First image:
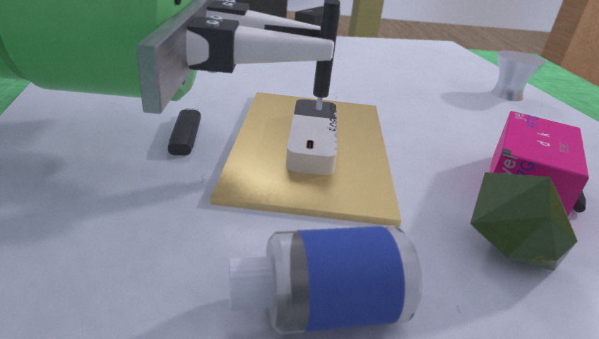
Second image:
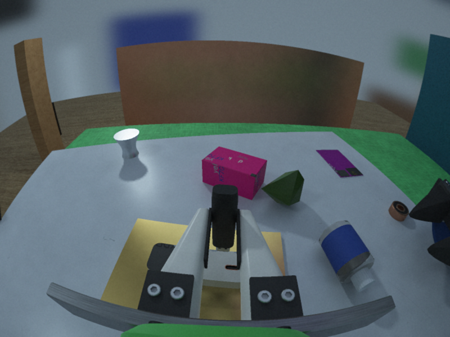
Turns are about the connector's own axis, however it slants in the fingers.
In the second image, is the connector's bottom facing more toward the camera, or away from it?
away
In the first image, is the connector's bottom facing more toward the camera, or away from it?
away
